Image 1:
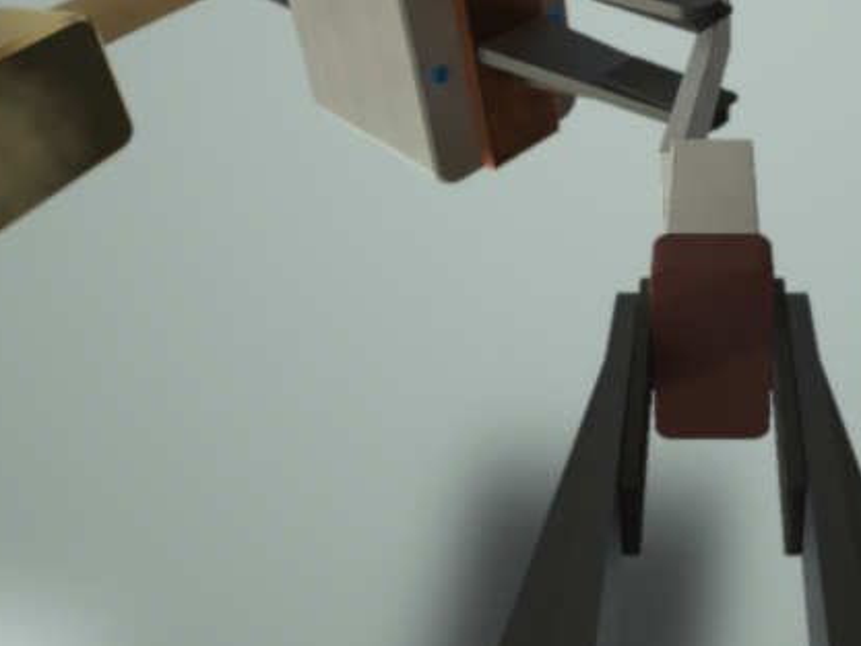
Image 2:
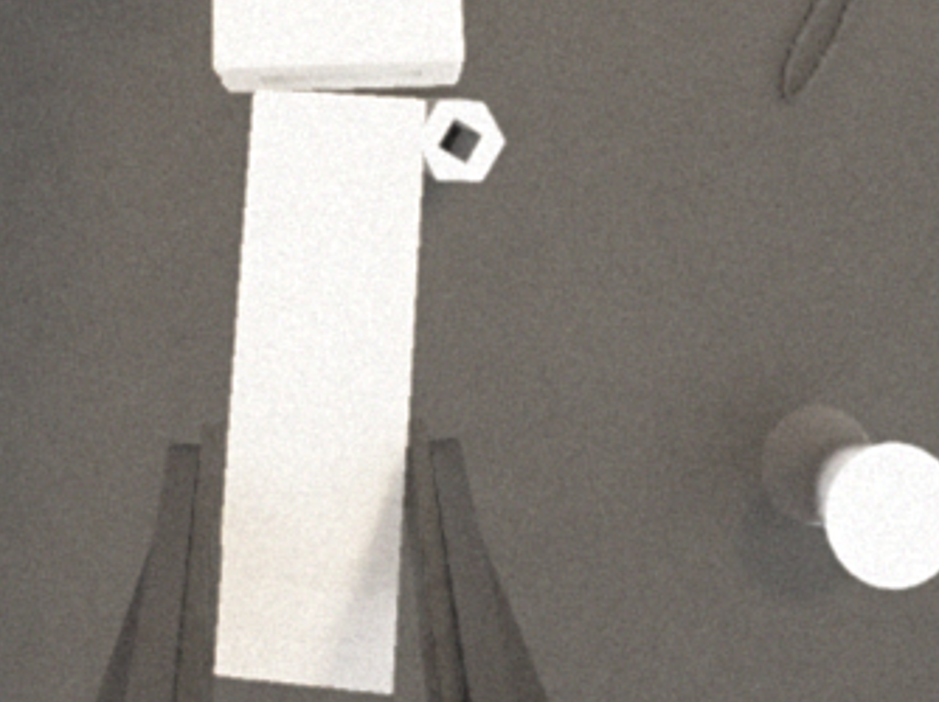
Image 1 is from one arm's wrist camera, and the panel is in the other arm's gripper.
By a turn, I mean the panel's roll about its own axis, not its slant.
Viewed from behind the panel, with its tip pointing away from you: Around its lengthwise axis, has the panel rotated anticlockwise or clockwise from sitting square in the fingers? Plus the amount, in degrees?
3.5° anticlockwise
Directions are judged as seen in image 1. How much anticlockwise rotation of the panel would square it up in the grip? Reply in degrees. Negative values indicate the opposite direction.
3.5
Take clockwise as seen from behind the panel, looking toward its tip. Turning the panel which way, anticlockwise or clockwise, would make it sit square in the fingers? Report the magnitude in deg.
3.5° clockwise
